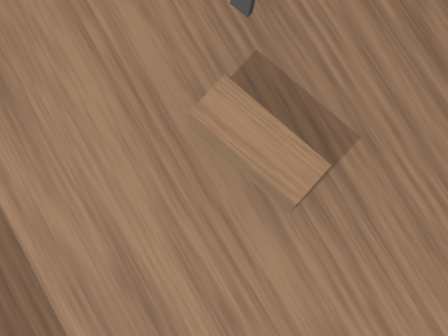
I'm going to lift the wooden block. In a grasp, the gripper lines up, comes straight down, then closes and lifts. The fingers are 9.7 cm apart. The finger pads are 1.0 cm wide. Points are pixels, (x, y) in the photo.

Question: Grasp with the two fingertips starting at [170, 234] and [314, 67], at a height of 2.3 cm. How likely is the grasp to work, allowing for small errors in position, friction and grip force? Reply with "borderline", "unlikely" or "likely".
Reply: unlikely
